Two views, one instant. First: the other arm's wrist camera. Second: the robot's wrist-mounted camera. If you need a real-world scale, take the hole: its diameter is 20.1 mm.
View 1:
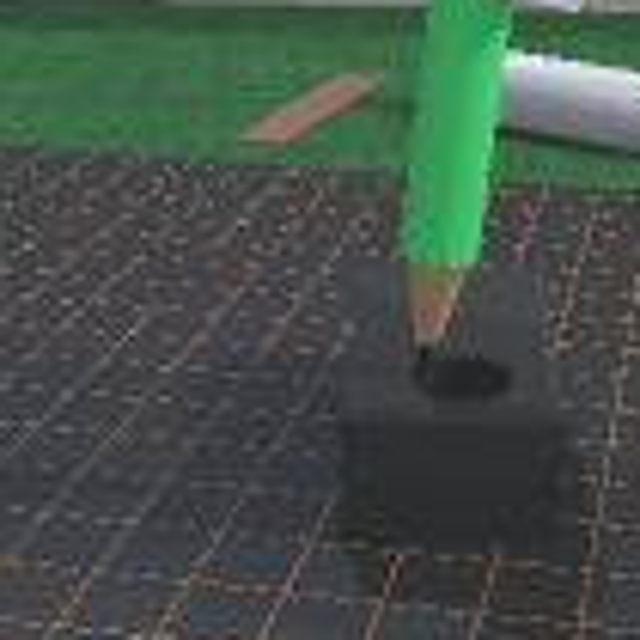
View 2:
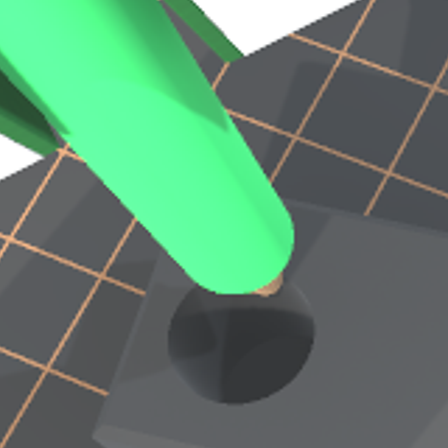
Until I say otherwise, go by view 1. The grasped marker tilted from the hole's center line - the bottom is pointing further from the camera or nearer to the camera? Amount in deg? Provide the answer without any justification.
5° nearer

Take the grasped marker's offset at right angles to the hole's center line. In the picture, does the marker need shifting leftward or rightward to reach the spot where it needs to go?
It needs shifting rightward.

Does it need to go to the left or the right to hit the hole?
right

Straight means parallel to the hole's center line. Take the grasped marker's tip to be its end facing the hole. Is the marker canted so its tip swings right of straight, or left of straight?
Left

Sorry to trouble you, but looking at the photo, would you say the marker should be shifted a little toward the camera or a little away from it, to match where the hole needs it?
toward
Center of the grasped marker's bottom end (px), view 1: (423, 369)
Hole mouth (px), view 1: (461, 377)
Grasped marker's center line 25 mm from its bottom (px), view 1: (440, 240)
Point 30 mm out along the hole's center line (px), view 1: (464, 223)
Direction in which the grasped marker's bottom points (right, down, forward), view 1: [-0.13, 0.94, 0.32]
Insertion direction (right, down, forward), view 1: [-0.03, 0.91, 0.40]
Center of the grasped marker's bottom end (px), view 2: (275, 292)
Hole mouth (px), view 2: (241, 334)
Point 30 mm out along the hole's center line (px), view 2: (165, 235)
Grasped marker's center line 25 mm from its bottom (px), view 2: (229, 230)
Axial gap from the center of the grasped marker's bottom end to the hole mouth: 0.2 mm
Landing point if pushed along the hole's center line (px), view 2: (276, 292)
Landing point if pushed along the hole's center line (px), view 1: (423, 370)

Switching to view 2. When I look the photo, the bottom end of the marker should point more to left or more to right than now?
right

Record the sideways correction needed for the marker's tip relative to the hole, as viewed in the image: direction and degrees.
Right, 3°
